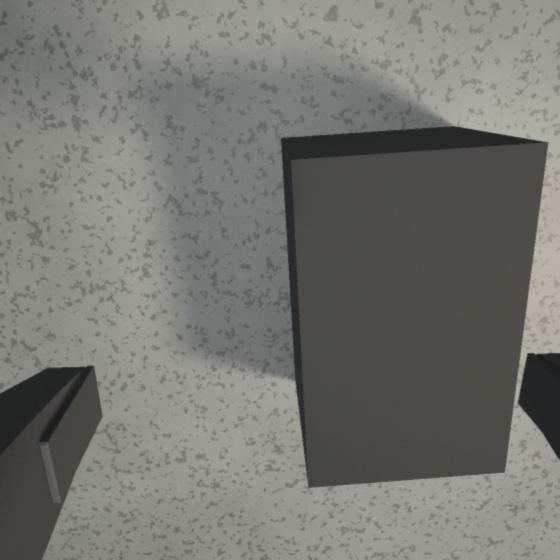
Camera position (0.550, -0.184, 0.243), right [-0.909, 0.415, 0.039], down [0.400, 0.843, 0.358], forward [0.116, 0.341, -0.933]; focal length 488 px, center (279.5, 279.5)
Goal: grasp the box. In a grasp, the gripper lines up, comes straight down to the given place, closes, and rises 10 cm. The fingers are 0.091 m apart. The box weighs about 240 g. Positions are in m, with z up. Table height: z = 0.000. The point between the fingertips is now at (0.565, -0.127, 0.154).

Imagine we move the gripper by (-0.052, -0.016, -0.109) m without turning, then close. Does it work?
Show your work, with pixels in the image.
Open fingertips: (275, 154) and (501, 151)
Their height above the table: 0.045 m
Way in: clear.
The fingers overlap it by 0.038 m from their tips.
Width at the pads: 0.084 m
Once gripped, the pads press on it head-on.
Weight: about 240 g
Center of mass: (386, 295), 0.066 m horizontally from the middle of where it's gripped
The pads can hold that.
Answer: Yes
